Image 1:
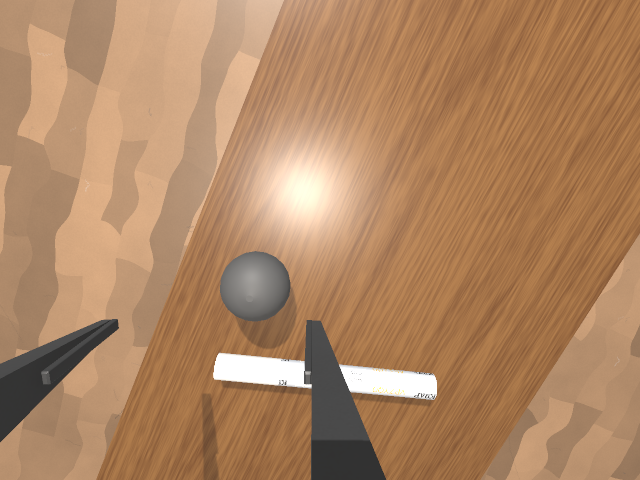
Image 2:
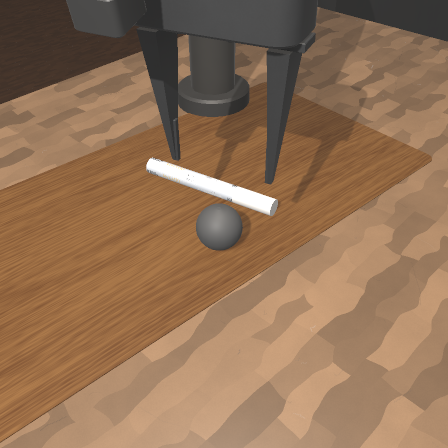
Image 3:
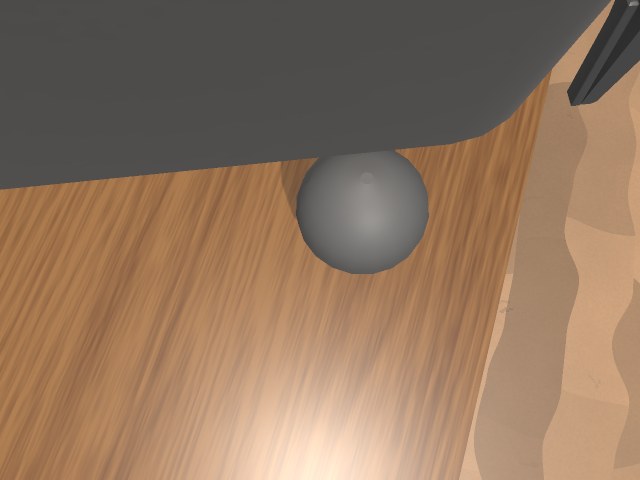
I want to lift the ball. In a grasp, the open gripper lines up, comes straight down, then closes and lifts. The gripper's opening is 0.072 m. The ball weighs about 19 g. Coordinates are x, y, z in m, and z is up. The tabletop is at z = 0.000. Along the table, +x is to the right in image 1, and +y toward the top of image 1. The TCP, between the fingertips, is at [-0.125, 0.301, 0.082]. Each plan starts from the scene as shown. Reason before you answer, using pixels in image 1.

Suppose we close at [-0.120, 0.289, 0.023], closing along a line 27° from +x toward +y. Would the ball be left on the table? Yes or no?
Open fingertips: [198, 325] and [311, 270]
Their height above the table: 0.023 m
Way in: clear.
The fingers overlap it by 0.016 m from their tips.
Width at the pads: 0.036 m
Once gripped, the pads press on it about 20° from head-on.
Weight: about 19 g
Center of mass: [255, 285], 0.005 m horizontally from the middle of where it's gripped
The pads can hold that.
Answer: No

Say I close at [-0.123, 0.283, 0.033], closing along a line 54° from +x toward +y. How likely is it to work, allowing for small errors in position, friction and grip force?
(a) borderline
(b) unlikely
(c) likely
Open fingertips: [209, 364] and [283, 263]
Their height above the table: 0.033 m
Way in: clear.
The fingers overlap it by 0.007 m from their tips.
They meet a corner or a slope.
That's too steep for friction to hold.
Answer: b
